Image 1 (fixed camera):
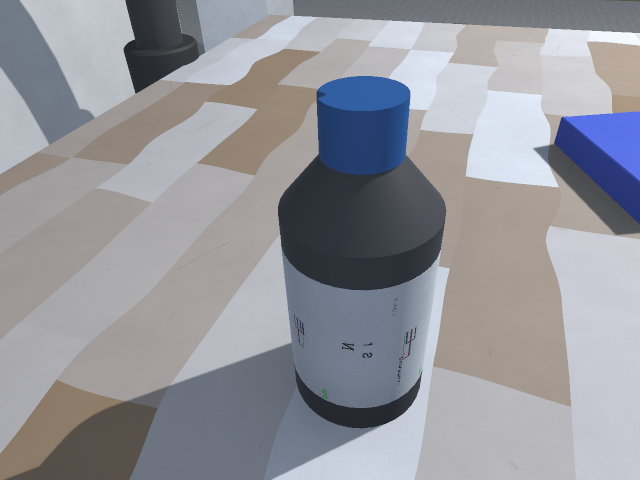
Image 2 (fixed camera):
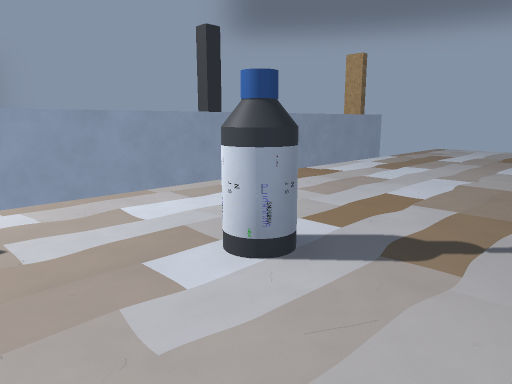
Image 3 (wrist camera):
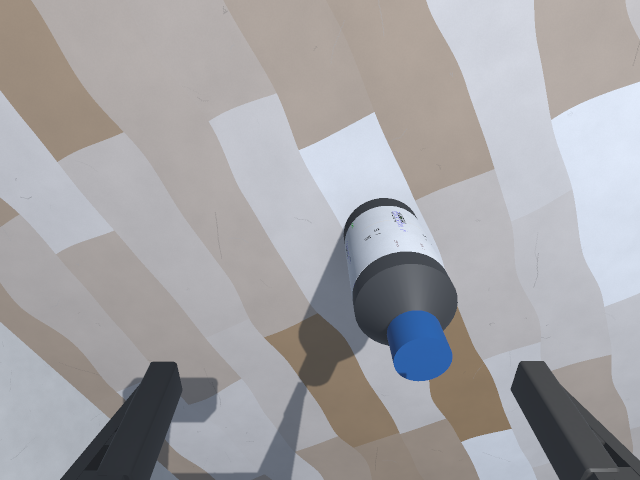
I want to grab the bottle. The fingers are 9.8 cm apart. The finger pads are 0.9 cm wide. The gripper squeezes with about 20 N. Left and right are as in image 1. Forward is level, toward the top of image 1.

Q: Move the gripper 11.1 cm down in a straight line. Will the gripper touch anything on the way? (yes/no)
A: no
